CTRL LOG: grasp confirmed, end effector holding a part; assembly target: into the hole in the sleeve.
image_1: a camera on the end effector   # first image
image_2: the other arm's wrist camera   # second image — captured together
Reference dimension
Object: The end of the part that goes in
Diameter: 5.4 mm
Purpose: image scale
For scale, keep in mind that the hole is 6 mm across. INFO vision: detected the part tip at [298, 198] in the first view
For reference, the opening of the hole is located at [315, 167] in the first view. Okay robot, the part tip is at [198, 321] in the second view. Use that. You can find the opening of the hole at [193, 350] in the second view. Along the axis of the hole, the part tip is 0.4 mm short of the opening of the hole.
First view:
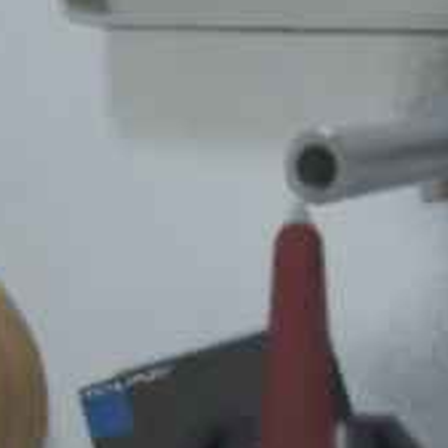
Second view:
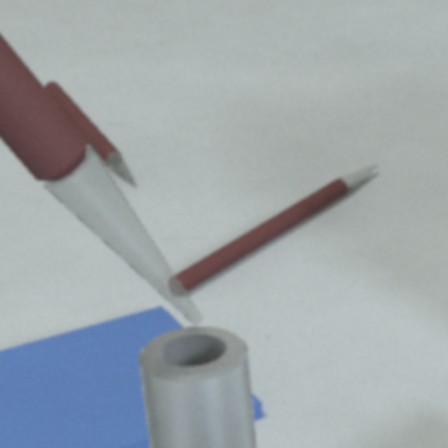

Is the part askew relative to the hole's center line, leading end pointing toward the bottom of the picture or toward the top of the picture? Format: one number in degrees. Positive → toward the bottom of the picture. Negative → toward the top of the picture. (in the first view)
-14

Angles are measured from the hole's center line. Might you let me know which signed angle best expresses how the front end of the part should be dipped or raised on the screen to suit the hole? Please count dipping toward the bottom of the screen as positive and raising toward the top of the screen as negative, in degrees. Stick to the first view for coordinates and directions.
+14°

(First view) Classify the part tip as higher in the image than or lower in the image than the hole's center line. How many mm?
Lower, 3.6 mm

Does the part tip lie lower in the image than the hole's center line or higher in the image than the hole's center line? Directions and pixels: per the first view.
Lower

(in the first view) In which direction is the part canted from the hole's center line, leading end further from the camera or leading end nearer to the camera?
Further

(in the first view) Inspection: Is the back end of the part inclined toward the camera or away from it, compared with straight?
The back end is inclined 27° toward the camera.

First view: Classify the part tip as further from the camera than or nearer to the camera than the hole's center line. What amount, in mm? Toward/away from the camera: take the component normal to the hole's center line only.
Further, 3.0 mm
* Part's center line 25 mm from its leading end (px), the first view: [298, 260]
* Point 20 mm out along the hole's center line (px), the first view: [230, 179]
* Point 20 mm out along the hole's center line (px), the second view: [169, 140]
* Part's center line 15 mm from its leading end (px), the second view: [96, 200]
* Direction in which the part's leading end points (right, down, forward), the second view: [0.50, 0.68, 0.53]
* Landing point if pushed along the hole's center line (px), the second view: [198, 325]
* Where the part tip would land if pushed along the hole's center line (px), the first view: [300, 198]

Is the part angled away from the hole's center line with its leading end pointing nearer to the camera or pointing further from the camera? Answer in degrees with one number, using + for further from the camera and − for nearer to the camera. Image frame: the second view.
1

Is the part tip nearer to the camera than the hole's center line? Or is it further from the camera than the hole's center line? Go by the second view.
Further
